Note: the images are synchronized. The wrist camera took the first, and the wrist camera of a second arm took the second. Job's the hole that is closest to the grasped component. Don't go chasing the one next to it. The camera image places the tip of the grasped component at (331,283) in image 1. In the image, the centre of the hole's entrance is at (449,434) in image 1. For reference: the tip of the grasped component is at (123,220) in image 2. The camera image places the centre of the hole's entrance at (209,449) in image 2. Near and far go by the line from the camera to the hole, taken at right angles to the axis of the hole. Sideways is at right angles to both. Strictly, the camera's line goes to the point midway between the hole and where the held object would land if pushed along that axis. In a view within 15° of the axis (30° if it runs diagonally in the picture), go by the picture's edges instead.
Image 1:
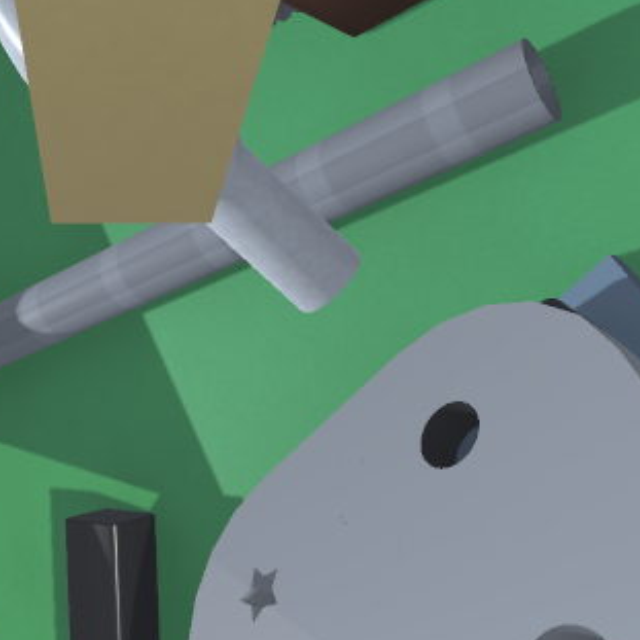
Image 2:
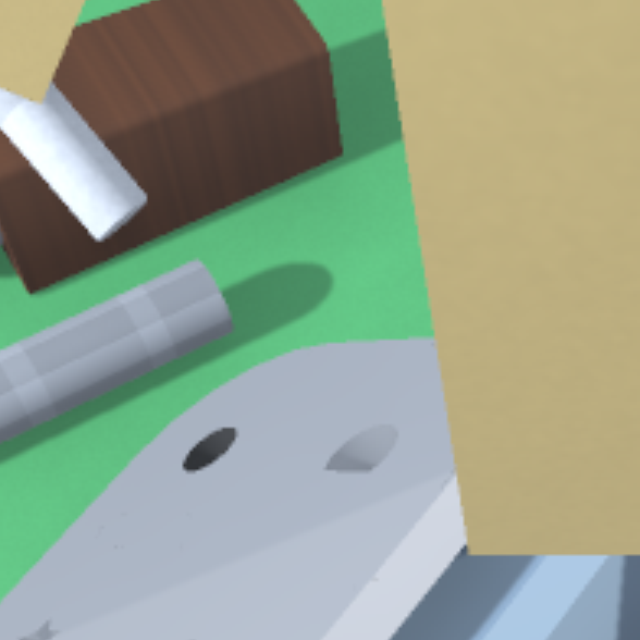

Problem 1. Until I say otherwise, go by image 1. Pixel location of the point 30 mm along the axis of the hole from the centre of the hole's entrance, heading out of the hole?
(228,314)

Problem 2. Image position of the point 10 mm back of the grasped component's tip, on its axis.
(251,209)

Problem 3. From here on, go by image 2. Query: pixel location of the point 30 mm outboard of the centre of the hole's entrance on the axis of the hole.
(35,231)

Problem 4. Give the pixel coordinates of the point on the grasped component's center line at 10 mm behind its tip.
(56,141)

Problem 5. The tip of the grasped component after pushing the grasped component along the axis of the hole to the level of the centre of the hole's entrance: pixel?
(259,401)

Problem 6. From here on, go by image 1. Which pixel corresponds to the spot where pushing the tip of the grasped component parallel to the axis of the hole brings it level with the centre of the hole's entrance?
(515,392)

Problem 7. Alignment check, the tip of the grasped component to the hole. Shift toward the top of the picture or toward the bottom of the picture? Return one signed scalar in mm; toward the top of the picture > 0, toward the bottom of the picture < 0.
-7.0

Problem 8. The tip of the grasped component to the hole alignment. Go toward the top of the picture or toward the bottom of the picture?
down

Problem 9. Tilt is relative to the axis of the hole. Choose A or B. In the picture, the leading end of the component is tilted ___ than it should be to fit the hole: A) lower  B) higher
A

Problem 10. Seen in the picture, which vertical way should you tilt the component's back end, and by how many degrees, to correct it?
Down, 12°

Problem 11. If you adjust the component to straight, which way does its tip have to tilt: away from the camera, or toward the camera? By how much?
Away from the camera, 15 degrees

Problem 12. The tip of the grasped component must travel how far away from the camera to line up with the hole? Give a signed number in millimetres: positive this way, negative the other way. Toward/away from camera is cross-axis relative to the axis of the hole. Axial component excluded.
4.7

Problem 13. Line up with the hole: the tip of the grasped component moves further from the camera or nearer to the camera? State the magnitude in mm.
4.7 mm further
